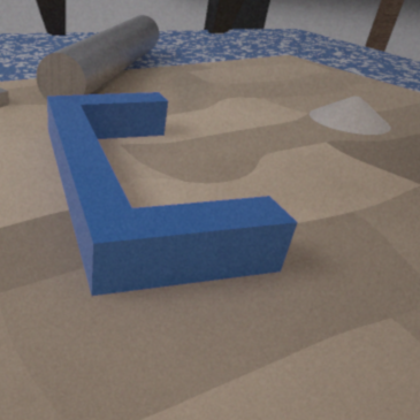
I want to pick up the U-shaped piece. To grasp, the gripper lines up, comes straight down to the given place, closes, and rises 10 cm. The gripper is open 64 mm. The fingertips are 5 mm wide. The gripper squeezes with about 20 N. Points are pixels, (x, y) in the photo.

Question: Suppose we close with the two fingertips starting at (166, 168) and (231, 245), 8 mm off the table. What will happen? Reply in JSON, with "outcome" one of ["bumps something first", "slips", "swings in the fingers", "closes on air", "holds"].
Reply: {"outcome": "bumps something first"}
